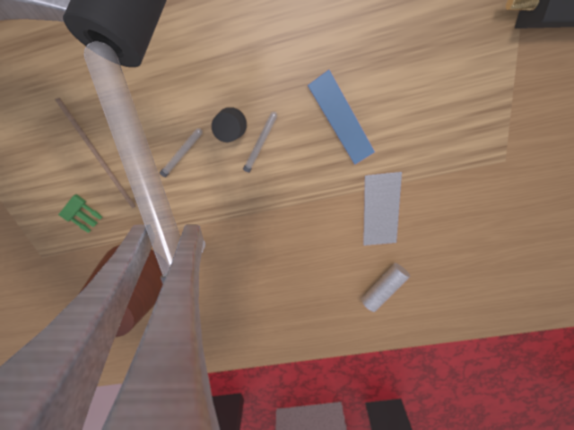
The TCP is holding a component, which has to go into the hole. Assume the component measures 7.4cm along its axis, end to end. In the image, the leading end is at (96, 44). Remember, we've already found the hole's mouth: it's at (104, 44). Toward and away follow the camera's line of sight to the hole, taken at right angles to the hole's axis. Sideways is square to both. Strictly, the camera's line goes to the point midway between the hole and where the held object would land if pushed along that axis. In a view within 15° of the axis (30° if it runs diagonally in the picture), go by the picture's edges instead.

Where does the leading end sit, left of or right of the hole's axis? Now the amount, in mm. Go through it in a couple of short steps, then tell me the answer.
Leading end at (96, 44), hole at (104, 44)
Gap along the axis ≈ 0.9 mm
Pushed straight in, it lands at (97, 41)
Its miss has a component of 6.9 px left
Scale that way ≈ 4.64 px/mm
Offset = 6.9 / 4.64 = 1.5 mm
Answer: Left, 1.5 mm
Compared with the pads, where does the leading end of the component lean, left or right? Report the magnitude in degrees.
Left, 18 degrees
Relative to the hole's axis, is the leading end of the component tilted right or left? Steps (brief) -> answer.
Leading end at (96, 44)
50 mm back along its center line: (156, 211)
If it were straight, that would be at (24, 210)
The difference has a component of 115.8 px right
At about 4.23 px/mm, that's 115.8 / 4.23 = 27.4 mm
Its rear end leans asin(27.4 / 50) = 33° that way, so its leading end points left
Answer: Left
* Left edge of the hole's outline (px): (86, 33)
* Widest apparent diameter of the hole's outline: 40 px
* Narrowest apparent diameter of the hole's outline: 12 px
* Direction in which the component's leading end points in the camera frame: [-0.30, -0.95, -0.08]
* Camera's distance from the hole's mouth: 10.6 cm
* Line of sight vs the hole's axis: 67 degrees
